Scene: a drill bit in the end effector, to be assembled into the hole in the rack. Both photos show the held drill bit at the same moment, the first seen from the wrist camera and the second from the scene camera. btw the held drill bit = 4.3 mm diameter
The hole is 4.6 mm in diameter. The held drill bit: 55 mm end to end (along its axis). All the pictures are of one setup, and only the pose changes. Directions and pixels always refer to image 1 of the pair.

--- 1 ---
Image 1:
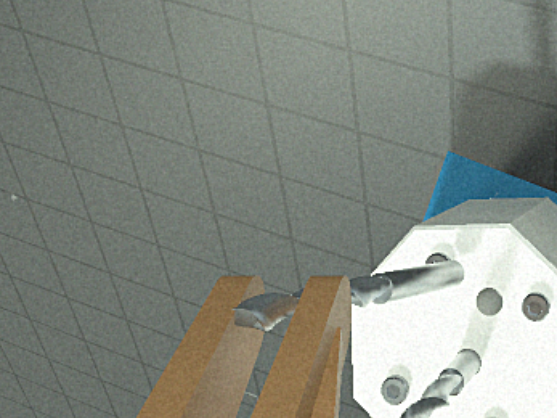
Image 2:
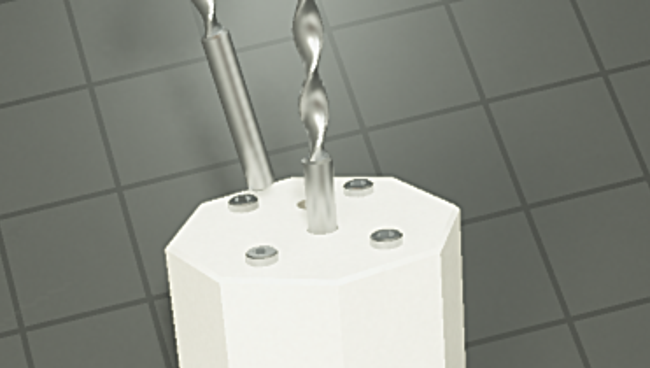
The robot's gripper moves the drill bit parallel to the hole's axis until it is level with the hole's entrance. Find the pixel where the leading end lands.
(458, 270)

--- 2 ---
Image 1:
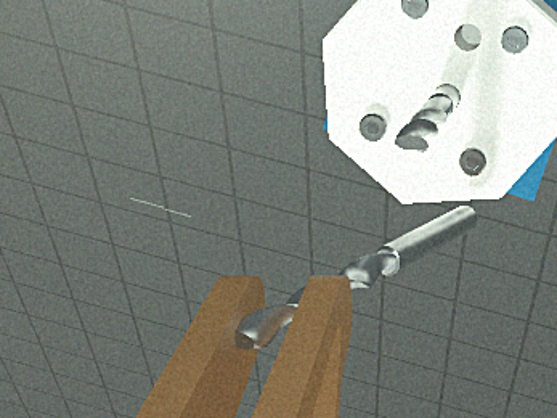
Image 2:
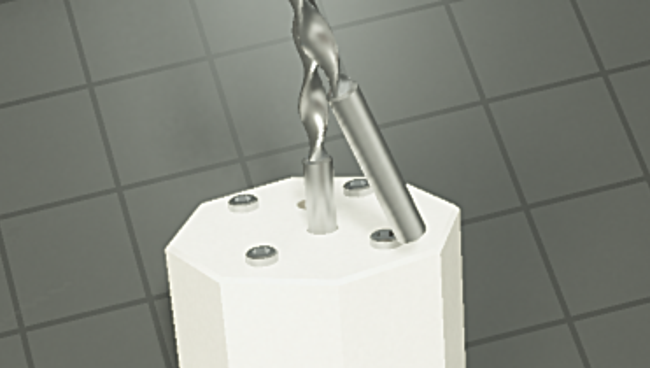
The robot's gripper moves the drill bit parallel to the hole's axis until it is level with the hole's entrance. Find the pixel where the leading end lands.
(469, 211)
